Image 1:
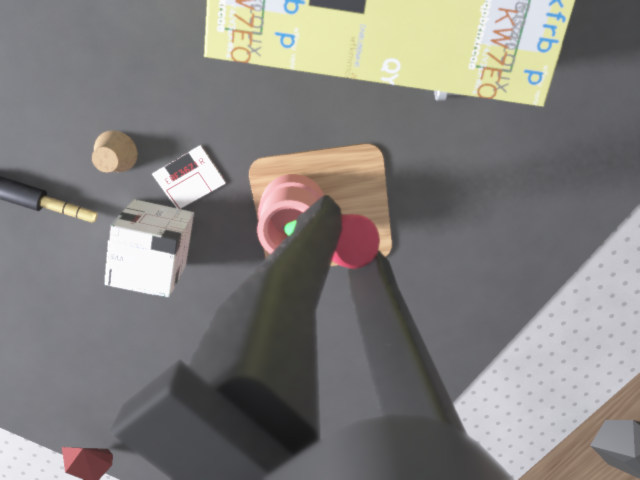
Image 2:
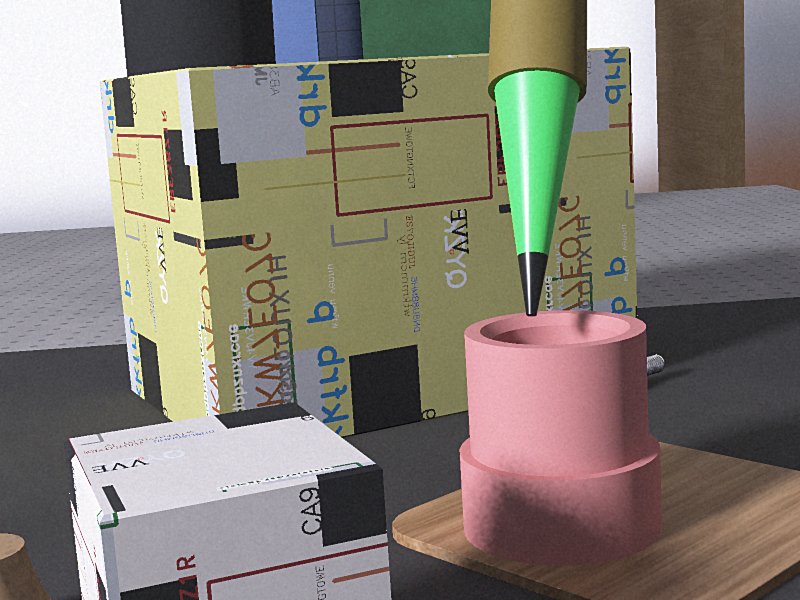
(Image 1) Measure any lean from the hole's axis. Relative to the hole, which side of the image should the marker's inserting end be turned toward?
Right
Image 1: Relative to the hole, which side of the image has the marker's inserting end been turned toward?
Left
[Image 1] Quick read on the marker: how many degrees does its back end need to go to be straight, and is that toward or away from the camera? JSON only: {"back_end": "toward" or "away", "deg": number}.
{"back_end": "away", "deg": 22}
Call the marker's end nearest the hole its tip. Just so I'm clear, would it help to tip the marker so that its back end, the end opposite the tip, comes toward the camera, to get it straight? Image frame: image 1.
No
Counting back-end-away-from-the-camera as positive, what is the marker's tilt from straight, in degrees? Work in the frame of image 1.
-22 degrees
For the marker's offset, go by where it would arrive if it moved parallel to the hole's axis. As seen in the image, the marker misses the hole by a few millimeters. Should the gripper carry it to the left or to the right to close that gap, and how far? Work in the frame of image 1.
To the right, 3.1 mm
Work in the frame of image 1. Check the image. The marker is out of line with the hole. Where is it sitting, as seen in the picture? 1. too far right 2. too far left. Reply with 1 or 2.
2
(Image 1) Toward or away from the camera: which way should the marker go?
Away from the camera
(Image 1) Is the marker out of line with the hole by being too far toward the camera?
Yes
